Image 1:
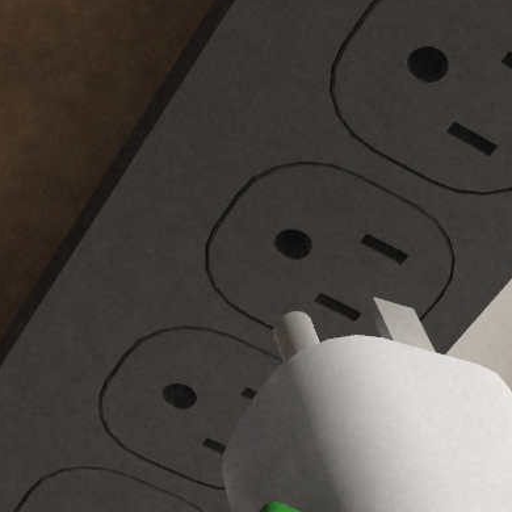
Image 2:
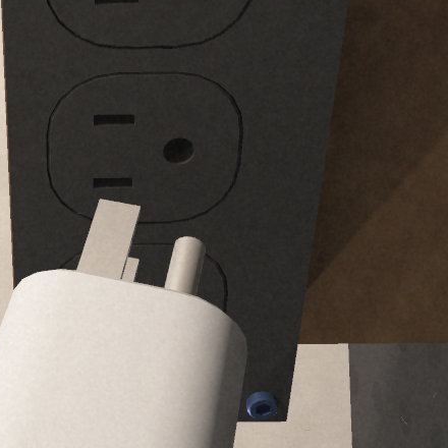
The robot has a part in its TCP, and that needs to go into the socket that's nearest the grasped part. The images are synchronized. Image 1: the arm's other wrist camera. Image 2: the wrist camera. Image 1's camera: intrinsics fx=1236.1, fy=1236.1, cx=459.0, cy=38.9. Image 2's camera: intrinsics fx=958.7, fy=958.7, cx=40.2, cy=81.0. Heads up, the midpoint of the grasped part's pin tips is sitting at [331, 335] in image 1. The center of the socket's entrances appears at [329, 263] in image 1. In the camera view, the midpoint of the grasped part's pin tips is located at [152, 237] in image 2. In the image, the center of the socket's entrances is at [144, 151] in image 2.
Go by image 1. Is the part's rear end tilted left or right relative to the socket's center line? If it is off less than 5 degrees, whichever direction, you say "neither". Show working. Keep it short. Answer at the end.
Leading end at [331, 335]
20 mm back along its center line: [377, 447]
If it were straight, that would be at [313, 459]
The difference has a component of 61.2 px right
At about 8.91 px/mm, that's 61.2 / 8.91 = 6.9 mm
Its rear end leans asin(6.9 / 20) = 20° that way, so its leading end points left
So: Right
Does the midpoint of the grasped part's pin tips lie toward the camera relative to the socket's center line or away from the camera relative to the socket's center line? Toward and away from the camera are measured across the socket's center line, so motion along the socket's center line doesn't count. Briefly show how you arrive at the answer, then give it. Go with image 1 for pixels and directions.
Image 1: leading end at [331, 335], socket at [329, 263]
Image 2: leading end at [152, 237], socket at [144, 151]
Let g be the gap along the axis, d the offset away from image 1's camera, and s the offset to the right in image 1
s ≈ 1.7 mm
In image 1 it looks 8.8 mm out along the axis: 0.64 g + 0.77 d - 0.01 s = 8.8
In image 2 it looks 13.2 mm out along the axis: 0.55 g - 0.81 d + 0.21 s = 13.2
Solving: g = 18.1 mm, d = -3.6 mm
So: Toward
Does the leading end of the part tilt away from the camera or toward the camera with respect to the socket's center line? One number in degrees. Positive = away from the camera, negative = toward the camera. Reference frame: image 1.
5
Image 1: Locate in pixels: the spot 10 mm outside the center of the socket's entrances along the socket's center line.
[321, 311]
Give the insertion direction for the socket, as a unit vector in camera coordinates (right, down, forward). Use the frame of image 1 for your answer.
[0.01, -0.49, 0.87]
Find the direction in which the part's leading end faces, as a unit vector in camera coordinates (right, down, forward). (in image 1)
[-0.34, -0.43, 0.83]
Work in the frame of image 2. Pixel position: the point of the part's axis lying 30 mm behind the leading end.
[107, 409]
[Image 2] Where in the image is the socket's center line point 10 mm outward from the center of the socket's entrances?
[149, 185]
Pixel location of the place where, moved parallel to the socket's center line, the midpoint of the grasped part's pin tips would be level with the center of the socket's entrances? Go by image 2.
[142, 171]
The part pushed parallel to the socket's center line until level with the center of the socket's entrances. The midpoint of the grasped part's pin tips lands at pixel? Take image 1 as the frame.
[344, 244]
